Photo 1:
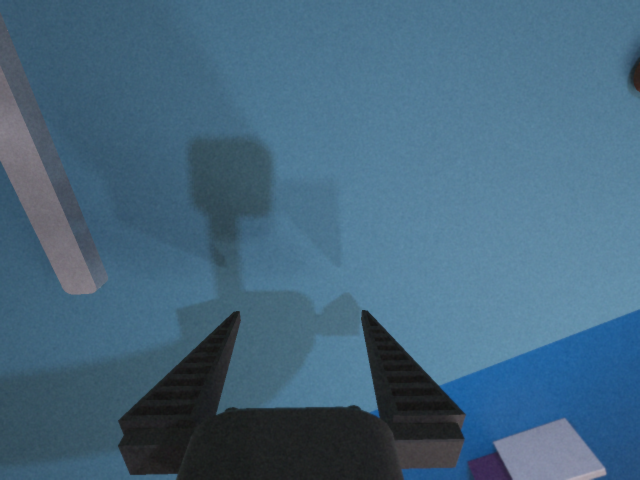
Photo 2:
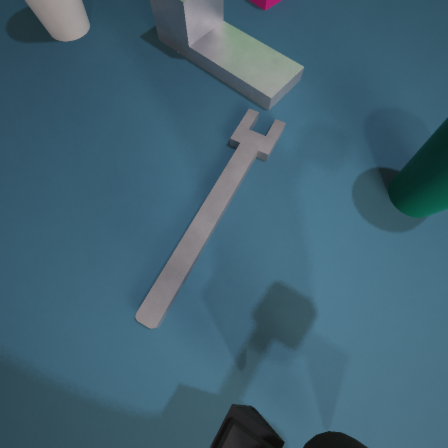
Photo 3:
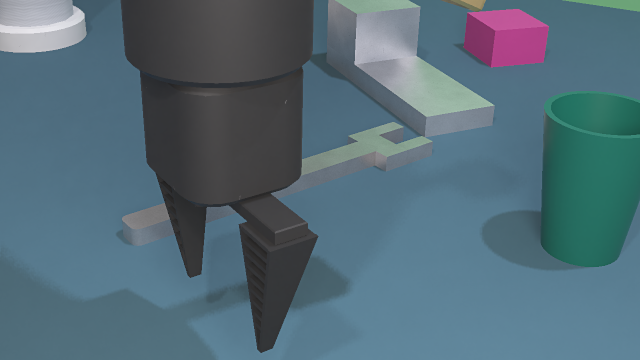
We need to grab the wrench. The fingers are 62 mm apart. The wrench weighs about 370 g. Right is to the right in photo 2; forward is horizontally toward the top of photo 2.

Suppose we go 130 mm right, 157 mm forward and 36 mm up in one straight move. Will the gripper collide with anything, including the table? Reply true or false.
true
